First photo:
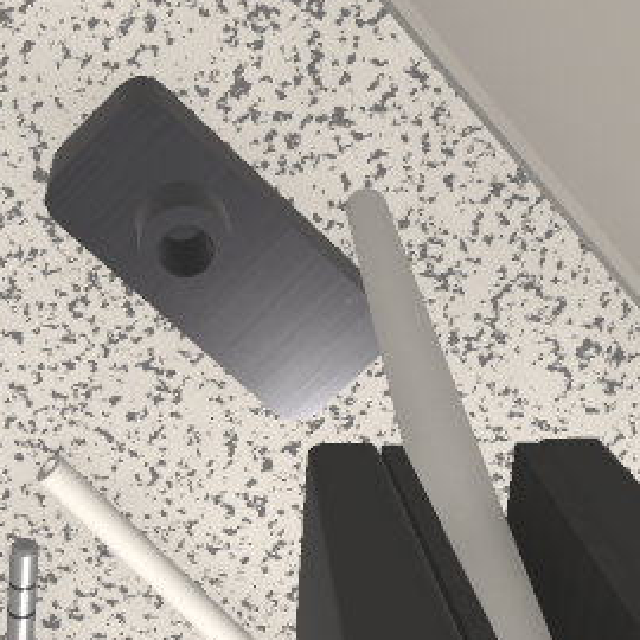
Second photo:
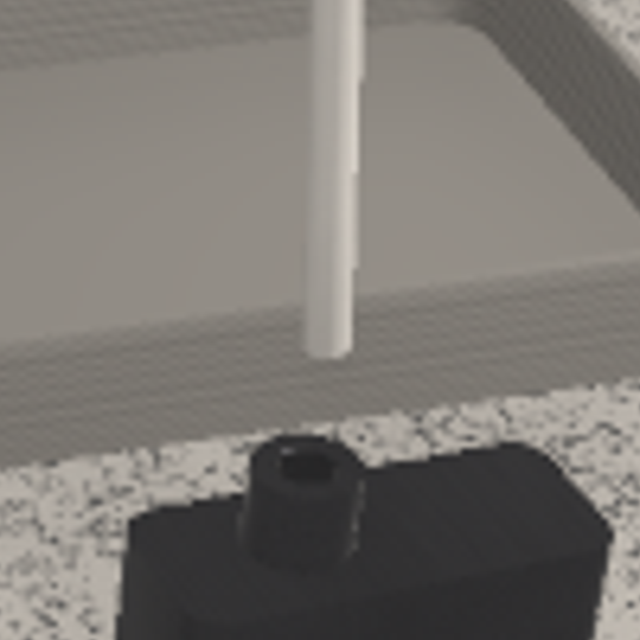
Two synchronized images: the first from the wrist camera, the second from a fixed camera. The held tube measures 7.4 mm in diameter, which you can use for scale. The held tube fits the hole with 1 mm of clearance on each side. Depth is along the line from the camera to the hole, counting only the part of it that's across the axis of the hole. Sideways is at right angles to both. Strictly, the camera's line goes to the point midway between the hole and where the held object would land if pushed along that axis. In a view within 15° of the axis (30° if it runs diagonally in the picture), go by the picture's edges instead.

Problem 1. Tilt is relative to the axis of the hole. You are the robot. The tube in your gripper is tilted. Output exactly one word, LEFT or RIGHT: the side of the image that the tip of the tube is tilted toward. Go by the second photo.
RIGHT

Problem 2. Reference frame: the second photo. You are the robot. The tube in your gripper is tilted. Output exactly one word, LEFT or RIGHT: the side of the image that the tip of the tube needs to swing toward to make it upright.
LEFT

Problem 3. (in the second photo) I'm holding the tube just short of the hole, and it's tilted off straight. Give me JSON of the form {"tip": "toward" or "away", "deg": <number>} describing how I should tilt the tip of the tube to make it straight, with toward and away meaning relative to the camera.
{"tip": "toward", "deg": 6}

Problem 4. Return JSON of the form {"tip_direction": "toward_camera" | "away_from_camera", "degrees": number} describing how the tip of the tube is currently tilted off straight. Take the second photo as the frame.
{"tip_direction": "away_from_camera", "degrees": 6}

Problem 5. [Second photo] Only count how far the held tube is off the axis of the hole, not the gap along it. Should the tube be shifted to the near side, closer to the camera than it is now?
Yes

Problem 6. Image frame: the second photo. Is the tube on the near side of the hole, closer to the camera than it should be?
No
